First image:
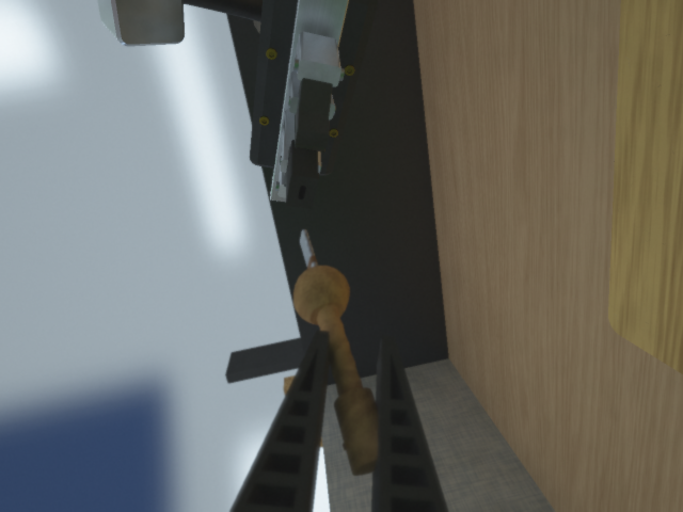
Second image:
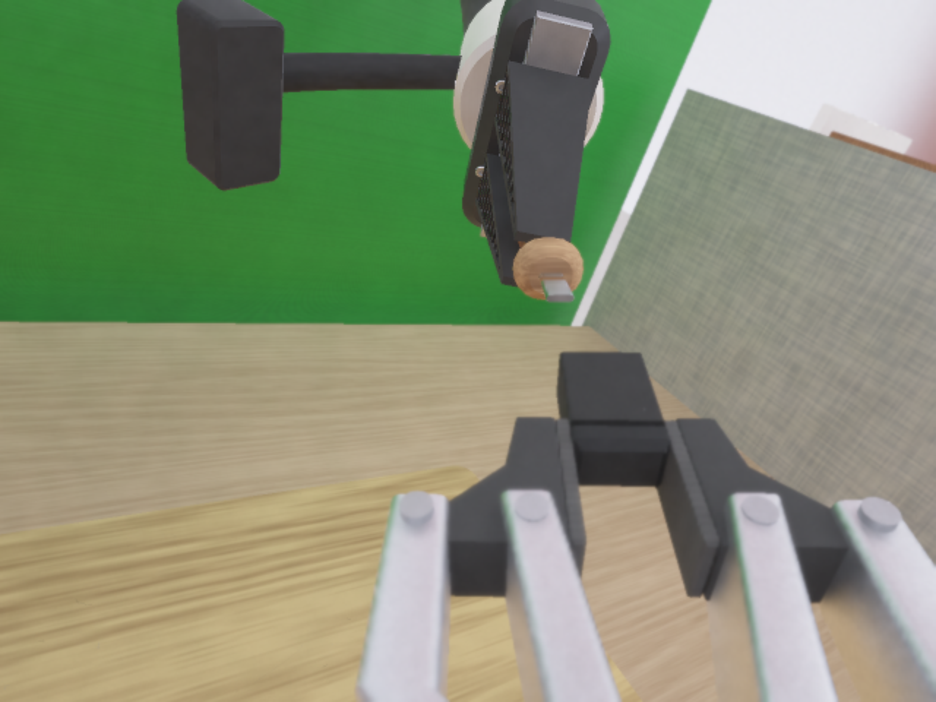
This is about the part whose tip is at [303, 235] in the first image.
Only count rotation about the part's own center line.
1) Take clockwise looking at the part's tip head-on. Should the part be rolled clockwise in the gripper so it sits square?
Yes
